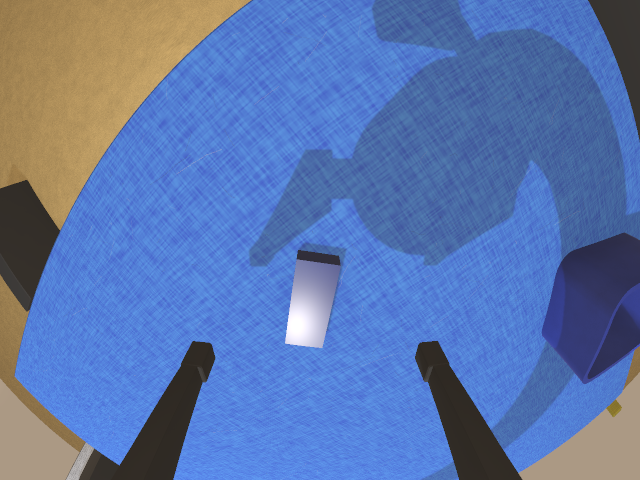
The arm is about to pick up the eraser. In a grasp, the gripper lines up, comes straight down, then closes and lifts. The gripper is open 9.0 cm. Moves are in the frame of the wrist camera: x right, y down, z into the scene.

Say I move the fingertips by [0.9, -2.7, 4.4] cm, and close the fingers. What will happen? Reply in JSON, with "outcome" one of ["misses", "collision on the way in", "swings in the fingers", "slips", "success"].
{"outcome": "success"}

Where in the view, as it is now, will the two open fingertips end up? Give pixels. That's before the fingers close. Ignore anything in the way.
[252, 278] and [408, 277]

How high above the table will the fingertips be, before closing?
0.6 cm
